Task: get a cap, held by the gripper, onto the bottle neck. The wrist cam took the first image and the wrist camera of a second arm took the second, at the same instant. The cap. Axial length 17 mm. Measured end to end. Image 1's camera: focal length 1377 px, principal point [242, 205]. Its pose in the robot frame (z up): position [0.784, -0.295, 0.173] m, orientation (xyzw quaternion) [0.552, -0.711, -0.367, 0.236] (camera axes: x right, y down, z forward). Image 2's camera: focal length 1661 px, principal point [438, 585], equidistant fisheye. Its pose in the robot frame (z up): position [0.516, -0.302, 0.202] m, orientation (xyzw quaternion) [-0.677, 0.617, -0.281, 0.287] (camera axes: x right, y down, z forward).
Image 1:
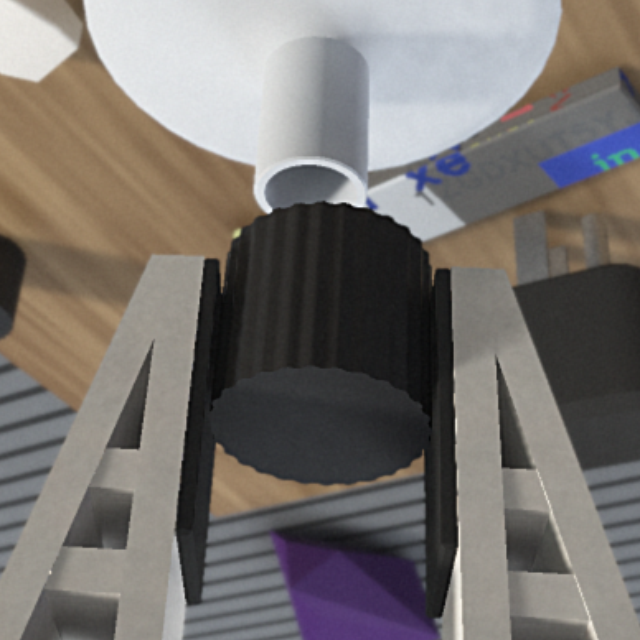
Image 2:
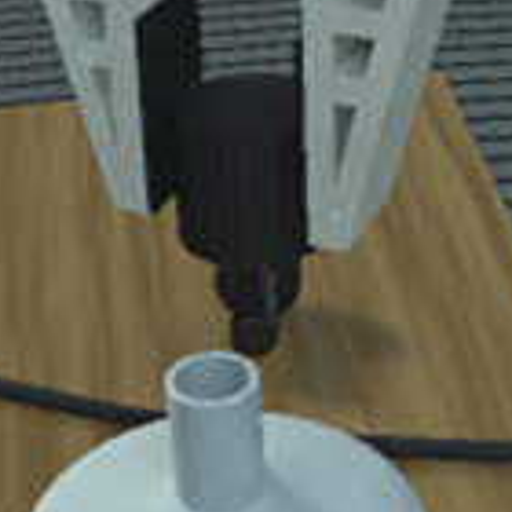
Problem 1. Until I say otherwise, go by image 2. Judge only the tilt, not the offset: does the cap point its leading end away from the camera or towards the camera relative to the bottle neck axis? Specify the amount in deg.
2° towards

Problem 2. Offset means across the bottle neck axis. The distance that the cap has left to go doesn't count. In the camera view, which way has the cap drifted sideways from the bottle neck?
To the right

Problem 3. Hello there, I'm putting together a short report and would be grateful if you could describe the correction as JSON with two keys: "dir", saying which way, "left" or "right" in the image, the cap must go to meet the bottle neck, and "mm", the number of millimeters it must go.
{"dir": "left", "mm": 6}

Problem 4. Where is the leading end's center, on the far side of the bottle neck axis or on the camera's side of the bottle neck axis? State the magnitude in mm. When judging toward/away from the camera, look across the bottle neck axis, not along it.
7 mm to the far side

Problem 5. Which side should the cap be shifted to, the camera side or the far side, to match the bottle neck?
The camera side, 7 mm.
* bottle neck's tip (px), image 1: [310, 194]
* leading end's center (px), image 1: [328, 268]
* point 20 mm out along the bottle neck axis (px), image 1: [302, 359]
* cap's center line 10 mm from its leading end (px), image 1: [323, 360]
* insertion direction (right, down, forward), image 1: [0.07, -0.78, 0.62]
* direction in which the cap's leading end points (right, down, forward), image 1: [0.09, -0.76, 0.65]
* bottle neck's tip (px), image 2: [212, 377]
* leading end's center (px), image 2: [254, 231]
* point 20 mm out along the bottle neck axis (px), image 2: [202, 237]
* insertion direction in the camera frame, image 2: [-0.03, 0.74, 0.68]
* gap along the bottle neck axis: 16 mm
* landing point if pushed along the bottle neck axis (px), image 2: [259, 340]
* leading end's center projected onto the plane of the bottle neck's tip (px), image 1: [333, 134]
